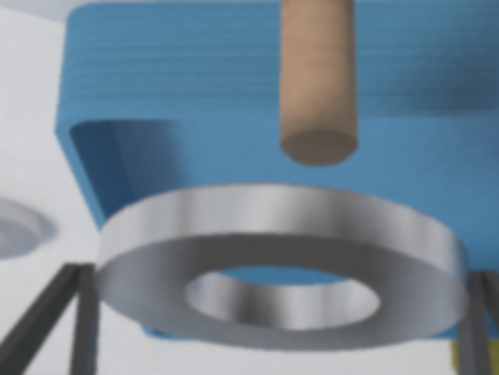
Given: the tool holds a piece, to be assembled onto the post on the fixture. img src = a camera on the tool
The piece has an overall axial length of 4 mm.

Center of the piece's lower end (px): (283, 254)
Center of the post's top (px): (319, 154)
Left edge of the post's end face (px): (289, 154)
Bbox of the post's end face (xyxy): [289, 141, 349, 166]
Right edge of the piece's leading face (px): (467, 263)
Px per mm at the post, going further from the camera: 4.0
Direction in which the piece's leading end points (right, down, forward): [0.05, -0.87, 0.49]
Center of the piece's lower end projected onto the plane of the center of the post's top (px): (284, 127)
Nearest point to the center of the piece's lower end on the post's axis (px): (320, 277)

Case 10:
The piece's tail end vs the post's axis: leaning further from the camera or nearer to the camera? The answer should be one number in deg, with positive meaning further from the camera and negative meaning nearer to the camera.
0

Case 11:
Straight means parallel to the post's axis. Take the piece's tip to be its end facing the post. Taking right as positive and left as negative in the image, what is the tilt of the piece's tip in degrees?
3°

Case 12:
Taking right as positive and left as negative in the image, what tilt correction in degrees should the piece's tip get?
-3°

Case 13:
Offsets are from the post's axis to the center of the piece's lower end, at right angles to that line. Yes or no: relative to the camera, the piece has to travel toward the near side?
No

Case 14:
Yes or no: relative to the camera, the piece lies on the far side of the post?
No
